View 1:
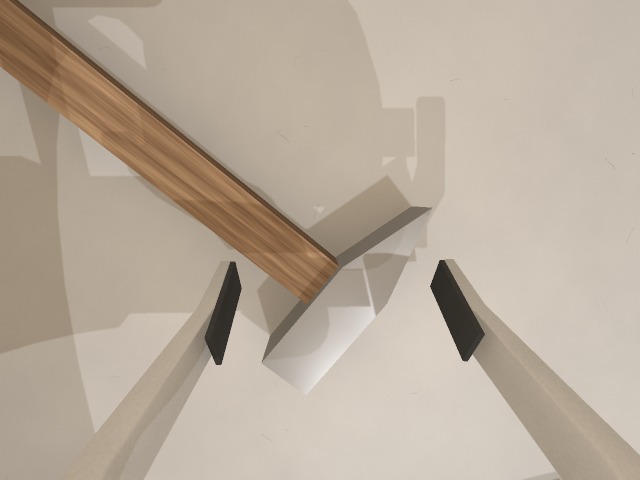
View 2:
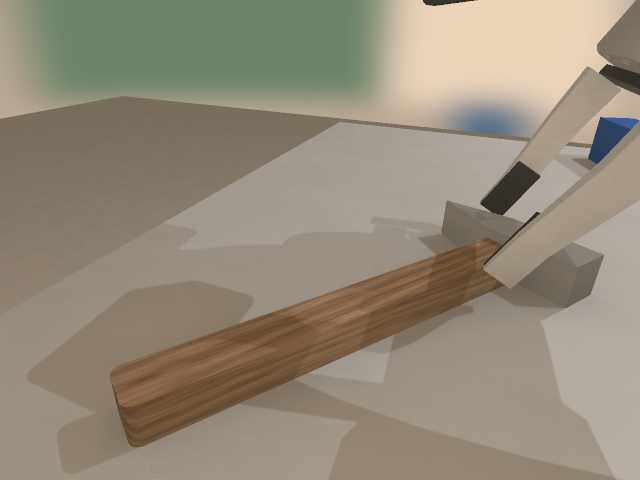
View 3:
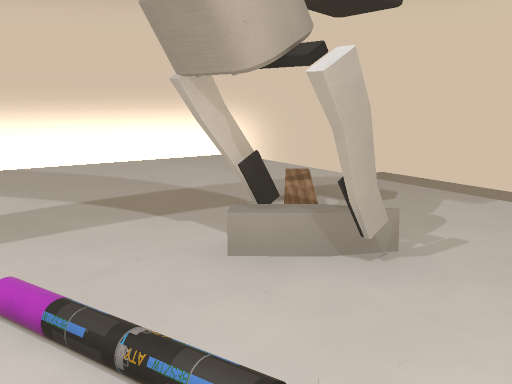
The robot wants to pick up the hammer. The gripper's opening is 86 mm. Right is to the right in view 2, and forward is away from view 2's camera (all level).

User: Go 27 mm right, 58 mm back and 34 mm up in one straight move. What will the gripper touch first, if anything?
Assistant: Nothing
